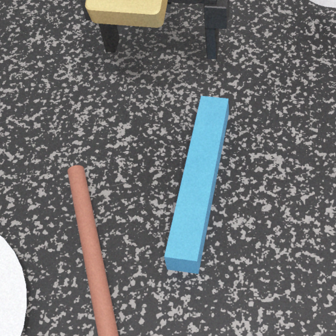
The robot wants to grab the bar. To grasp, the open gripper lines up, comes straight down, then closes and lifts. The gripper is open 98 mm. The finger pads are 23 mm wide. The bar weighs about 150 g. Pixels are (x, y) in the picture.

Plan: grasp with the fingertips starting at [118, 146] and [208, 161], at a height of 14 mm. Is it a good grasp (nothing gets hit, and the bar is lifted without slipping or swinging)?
No.
